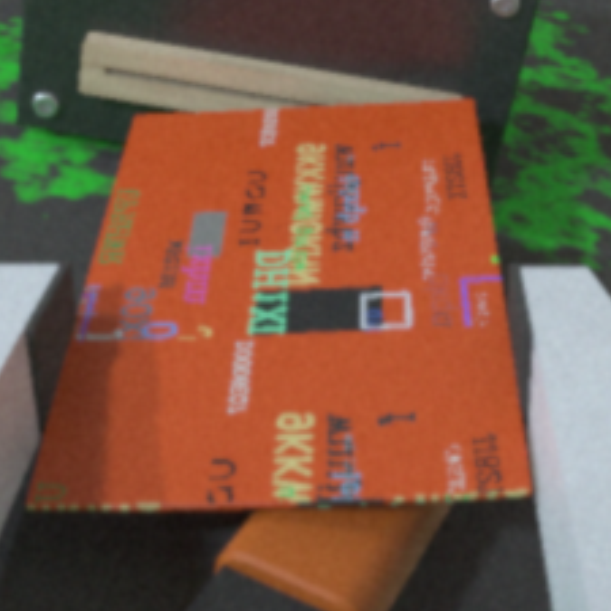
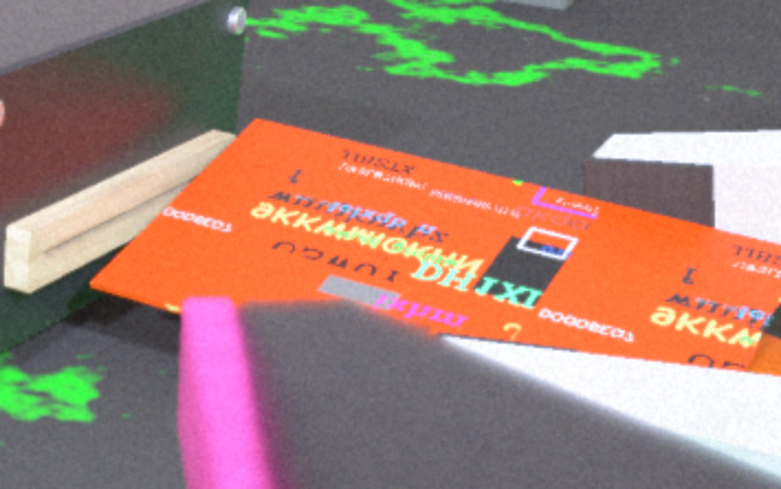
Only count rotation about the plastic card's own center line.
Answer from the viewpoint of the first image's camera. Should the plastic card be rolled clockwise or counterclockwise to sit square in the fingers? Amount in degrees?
clockwise, 2.3°

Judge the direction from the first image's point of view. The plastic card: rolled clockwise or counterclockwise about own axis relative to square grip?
counterclockwise

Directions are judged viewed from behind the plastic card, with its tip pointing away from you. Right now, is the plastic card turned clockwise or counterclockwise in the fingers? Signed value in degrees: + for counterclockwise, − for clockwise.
2.3
